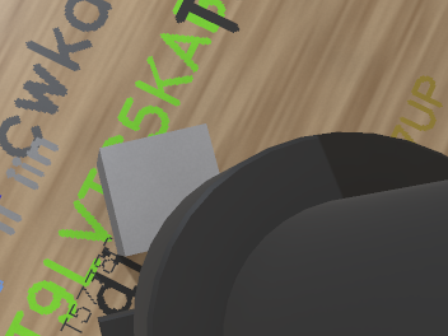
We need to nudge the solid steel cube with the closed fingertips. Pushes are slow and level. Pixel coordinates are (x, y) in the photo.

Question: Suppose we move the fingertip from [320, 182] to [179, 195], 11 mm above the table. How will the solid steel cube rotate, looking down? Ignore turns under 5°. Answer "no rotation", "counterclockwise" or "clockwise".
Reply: no rotation
